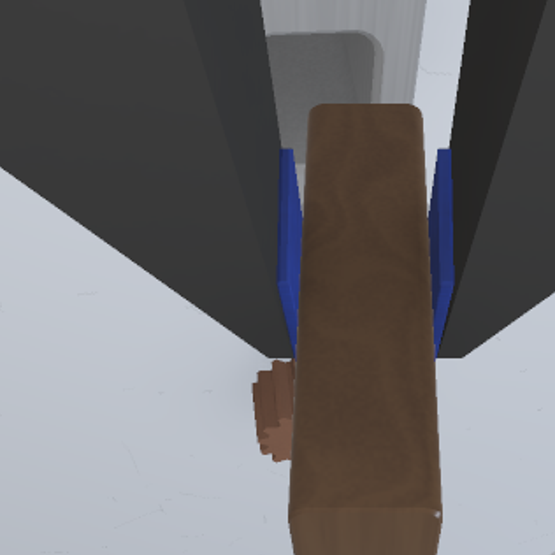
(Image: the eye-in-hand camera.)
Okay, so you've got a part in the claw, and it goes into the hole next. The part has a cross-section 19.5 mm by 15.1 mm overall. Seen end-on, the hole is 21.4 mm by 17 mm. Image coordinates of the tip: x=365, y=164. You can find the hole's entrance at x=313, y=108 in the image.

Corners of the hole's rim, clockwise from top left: x=249, y=41, x=377, y=36, x=367, y=165, x=257, y=171
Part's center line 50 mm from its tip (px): x=365, y=476
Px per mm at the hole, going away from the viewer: 6.0
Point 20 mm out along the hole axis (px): x=331, y=211
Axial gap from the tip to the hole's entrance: 11 mm
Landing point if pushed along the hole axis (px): x=354, y=109
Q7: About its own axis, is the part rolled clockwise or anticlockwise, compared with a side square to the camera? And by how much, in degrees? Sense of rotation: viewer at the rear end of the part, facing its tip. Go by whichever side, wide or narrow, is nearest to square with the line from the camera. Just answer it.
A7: 0°
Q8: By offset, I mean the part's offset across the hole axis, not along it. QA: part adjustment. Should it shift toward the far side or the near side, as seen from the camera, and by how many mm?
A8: Near side, 1 mm
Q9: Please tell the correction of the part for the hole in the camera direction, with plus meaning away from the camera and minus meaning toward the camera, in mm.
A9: -1 mm
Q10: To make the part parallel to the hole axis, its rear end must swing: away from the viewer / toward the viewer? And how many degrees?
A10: Away, 3°
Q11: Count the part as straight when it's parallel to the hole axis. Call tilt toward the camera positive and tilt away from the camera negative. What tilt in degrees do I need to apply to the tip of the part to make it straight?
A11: +3°
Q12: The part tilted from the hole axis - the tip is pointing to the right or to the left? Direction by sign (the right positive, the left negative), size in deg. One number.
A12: 8
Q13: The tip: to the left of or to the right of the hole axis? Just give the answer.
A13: Right
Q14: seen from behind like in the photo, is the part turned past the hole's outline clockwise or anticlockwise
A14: anticlockwise
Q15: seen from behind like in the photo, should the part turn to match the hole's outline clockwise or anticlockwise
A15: clockwise
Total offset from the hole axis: 6 mm
